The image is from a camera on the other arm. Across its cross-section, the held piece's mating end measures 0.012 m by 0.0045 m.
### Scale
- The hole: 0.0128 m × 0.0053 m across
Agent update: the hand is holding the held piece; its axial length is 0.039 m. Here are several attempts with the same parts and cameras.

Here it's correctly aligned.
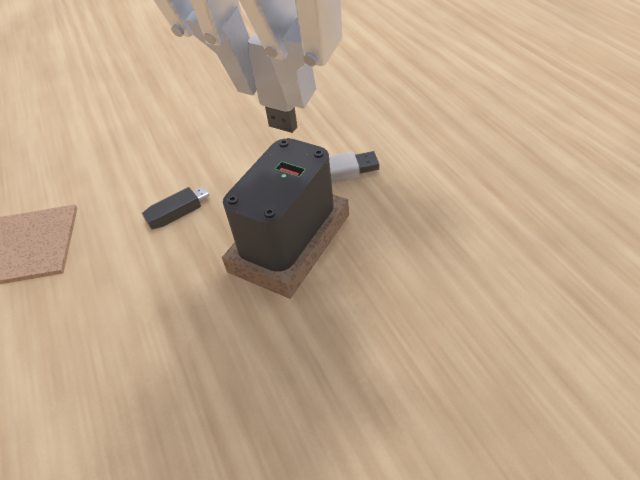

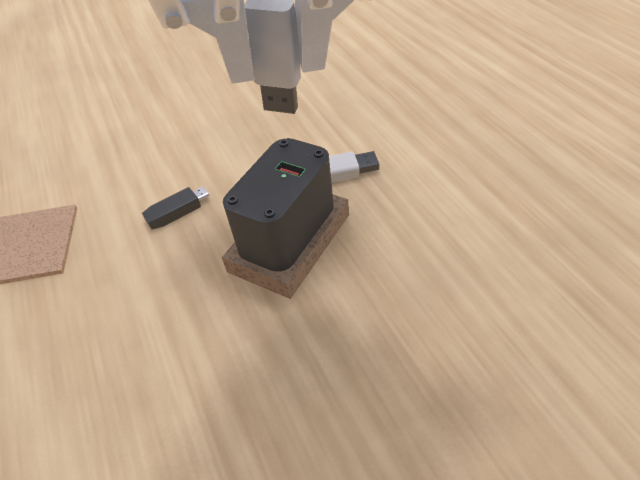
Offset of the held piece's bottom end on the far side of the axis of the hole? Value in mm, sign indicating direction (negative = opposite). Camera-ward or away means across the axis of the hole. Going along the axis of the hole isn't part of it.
-20.5
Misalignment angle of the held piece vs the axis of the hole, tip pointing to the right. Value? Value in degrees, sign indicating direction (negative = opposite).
-2
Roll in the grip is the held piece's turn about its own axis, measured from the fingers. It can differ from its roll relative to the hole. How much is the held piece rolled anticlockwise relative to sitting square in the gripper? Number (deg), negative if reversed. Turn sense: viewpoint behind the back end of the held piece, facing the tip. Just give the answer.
-27
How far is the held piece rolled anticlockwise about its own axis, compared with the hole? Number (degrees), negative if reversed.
15
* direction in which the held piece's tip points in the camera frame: [0.04, 0.65, 0.76]
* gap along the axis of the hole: 46.2 mm

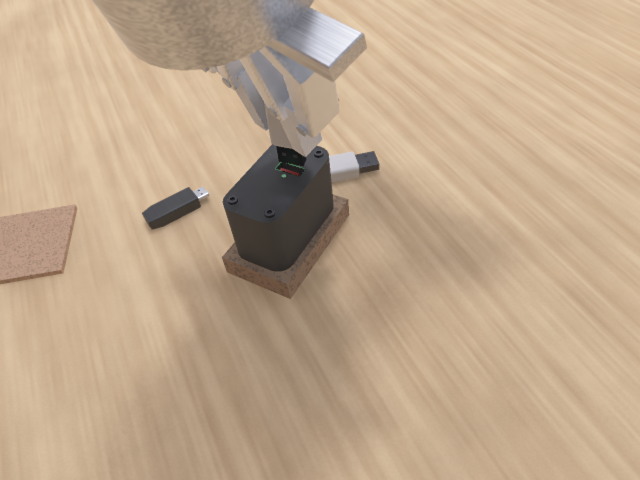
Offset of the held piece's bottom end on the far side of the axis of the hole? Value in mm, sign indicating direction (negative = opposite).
1.8
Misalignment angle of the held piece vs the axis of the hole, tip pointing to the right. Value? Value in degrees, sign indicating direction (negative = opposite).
-1
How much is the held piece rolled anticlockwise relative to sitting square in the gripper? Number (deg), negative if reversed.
27
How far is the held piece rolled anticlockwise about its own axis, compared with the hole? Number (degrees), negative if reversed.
11
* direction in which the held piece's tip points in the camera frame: [0.06, 0.59, 0.80]
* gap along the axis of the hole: 2.9 mm

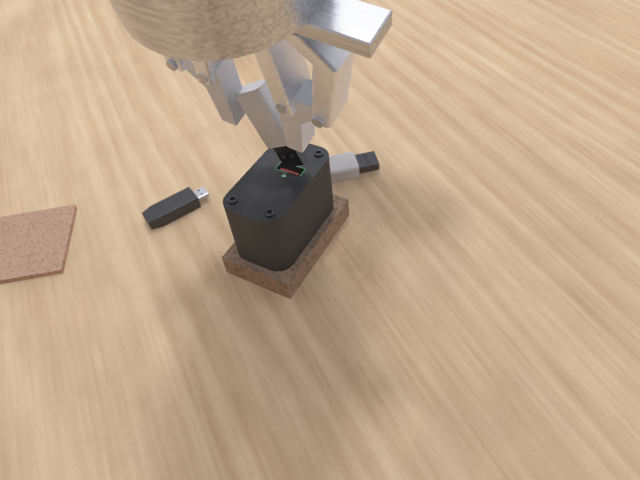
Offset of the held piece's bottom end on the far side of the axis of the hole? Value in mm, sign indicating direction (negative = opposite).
-2.7
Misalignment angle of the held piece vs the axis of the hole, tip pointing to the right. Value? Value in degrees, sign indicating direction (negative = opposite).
20
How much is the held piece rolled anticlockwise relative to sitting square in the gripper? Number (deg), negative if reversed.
0
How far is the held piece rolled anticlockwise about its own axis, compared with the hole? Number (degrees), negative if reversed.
0
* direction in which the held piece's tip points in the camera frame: [0.46, 0.72, 0.52]
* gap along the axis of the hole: 4.8 mm

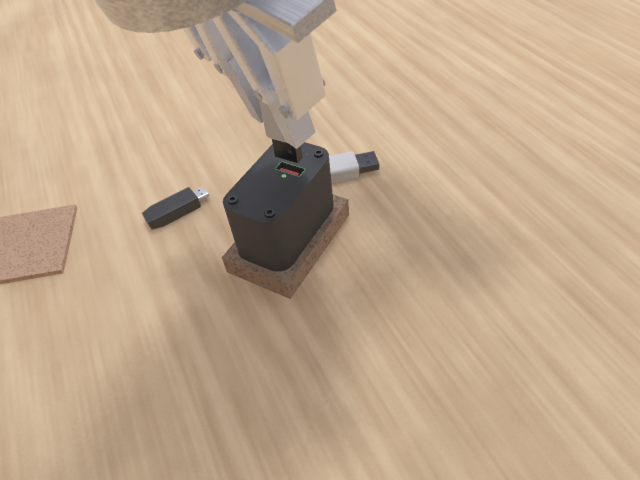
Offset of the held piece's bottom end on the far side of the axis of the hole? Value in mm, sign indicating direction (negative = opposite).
-1.6
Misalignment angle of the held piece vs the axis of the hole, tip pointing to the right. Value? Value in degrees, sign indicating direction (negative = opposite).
0
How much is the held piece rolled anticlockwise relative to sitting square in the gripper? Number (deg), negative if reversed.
22
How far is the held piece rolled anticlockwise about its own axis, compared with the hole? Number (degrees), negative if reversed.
1
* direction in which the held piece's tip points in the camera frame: [0.09, 0.66, 0.75]
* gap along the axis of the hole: 8.1 mm

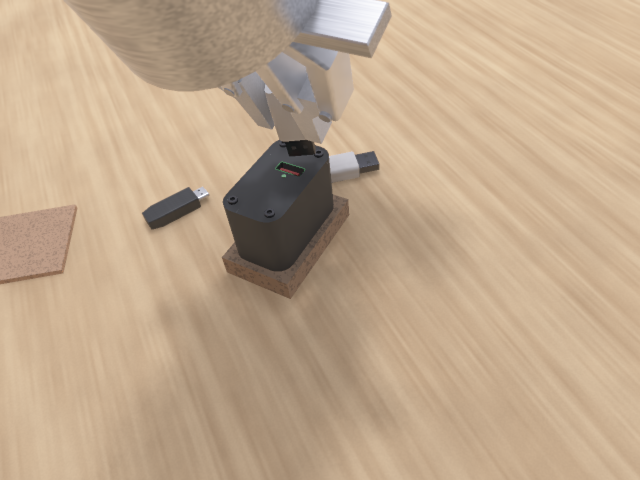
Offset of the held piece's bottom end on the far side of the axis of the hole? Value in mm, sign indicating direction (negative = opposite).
2.9
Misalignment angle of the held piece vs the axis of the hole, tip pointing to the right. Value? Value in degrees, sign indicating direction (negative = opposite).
5
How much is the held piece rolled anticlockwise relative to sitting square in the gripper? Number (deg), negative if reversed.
26
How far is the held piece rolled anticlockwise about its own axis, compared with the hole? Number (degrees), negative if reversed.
26
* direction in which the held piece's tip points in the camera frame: [0.16, 0.54, 0.83]
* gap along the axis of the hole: 6.1 mm

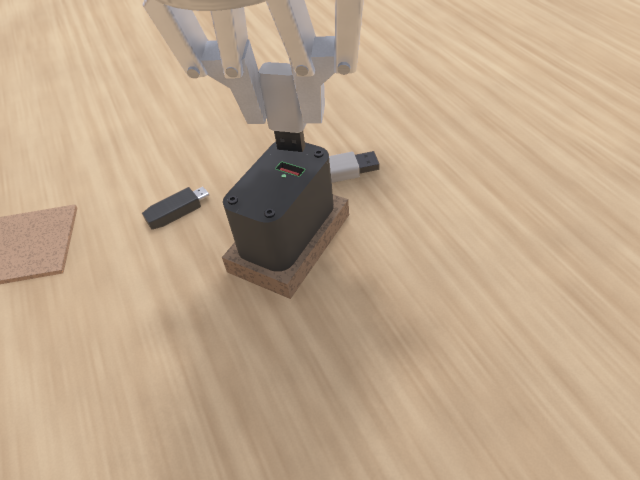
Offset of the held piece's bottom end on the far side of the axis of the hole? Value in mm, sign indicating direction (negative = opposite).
1.8
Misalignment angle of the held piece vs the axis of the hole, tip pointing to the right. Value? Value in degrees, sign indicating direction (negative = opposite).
0
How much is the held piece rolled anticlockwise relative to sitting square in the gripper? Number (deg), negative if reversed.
-7
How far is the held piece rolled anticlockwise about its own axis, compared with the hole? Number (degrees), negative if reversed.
14
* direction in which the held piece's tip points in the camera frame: [0.09, 0.66, 0.75]
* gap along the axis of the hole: 10.2 mm
